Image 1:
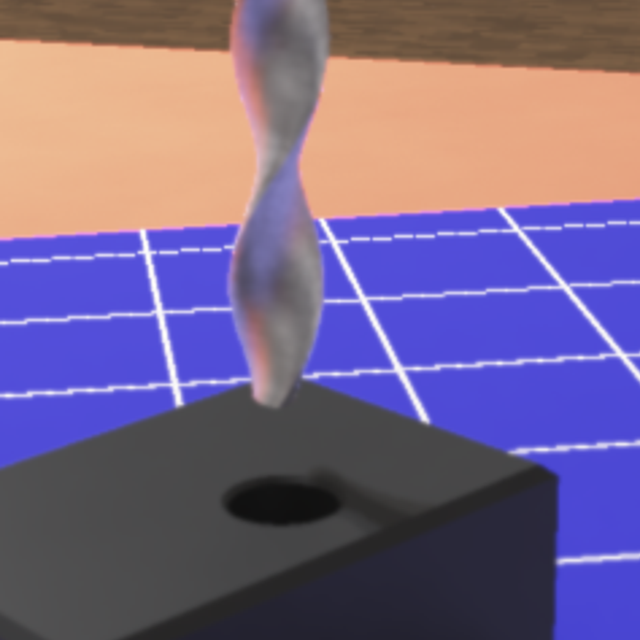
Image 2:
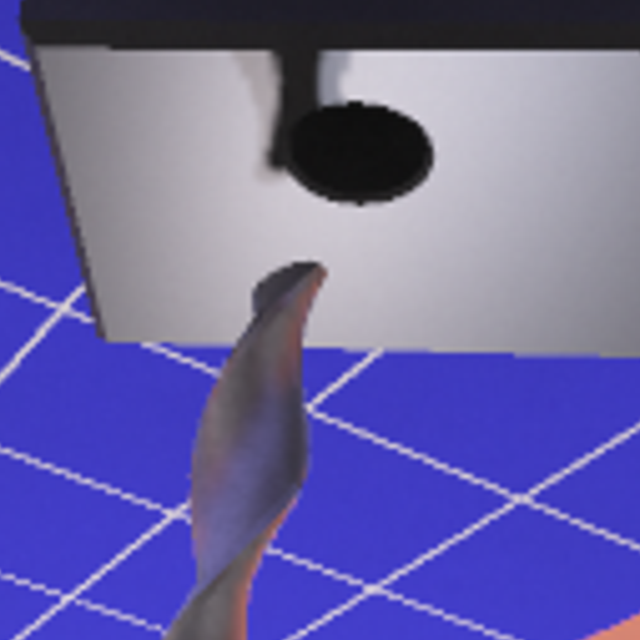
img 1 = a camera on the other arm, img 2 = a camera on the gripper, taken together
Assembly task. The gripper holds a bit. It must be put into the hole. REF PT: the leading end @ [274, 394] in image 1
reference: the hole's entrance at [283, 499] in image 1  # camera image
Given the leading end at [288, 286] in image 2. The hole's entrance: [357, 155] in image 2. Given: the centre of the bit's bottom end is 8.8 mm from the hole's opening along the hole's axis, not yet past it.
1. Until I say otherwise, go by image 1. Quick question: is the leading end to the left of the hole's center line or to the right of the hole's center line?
Left

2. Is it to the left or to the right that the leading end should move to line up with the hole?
Right

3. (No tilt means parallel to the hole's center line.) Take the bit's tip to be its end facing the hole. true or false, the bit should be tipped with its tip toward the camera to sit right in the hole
false

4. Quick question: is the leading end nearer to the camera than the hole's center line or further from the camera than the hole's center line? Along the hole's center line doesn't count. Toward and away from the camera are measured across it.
Further

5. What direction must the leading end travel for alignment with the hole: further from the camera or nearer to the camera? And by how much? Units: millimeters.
Nearer, 10 mm

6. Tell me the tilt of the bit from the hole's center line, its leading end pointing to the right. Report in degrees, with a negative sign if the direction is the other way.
-2
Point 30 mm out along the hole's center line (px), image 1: [276, 241]
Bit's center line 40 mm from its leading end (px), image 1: [280, 42]
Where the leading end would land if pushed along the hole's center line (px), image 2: [296, 209]
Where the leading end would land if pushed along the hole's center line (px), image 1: [276, 465]
